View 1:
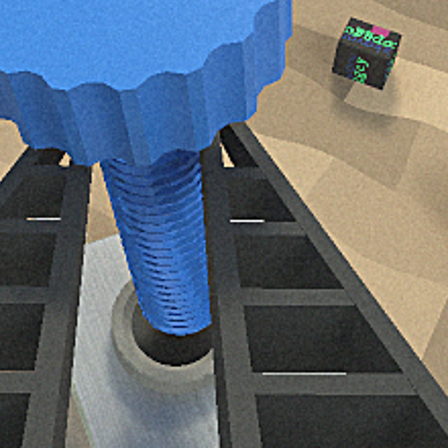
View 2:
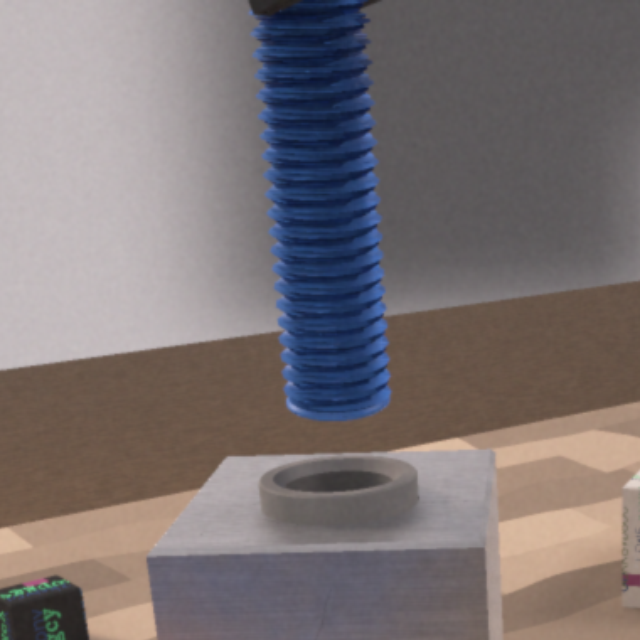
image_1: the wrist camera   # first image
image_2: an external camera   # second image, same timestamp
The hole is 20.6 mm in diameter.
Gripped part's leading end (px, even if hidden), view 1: (182,293)
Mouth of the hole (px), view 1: (175,319)
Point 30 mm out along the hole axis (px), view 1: (179,249)
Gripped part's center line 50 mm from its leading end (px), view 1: (159,174)
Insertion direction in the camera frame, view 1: [-0.03, 0.72, 0.69]
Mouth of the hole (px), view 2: (338,474)
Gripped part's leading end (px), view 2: (338,403)
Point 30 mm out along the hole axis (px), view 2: (325,313)
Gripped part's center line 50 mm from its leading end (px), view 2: (317,121)
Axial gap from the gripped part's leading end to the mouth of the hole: 13.4 mm
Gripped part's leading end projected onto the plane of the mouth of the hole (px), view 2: (344,473)
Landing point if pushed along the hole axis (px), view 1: (179,322)

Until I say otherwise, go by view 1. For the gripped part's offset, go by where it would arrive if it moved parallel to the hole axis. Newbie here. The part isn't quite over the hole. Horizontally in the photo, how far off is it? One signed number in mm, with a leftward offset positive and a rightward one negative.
-1.1 mm

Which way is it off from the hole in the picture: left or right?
Right

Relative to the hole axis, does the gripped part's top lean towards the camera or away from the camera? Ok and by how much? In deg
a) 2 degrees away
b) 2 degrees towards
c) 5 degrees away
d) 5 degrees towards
d

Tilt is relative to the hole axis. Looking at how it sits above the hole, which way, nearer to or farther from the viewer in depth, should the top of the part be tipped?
Away from the viewer

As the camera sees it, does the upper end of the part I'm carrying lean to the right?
No
